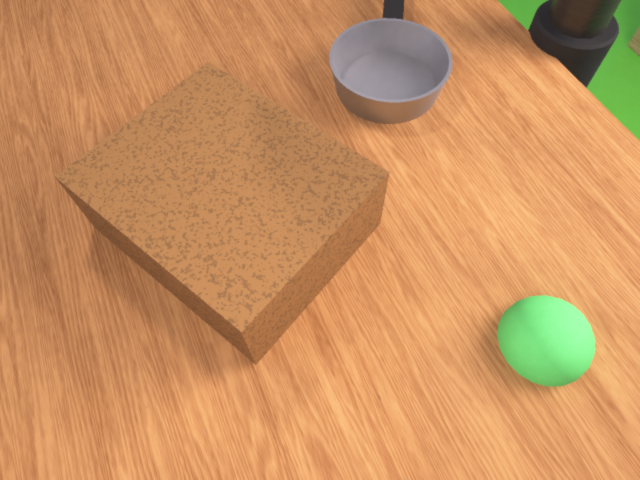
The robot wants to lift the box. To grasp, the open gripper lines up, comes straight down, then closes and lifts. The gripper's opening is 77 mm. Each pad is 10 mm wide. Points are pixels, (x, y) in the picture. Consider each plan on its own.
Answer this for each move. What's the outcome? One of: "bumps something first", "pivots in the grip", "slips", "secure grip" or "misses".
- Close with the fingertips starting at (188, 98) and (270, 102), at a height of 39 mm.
slips
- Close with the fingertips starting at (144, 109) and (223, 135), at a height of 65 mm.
bumps something first
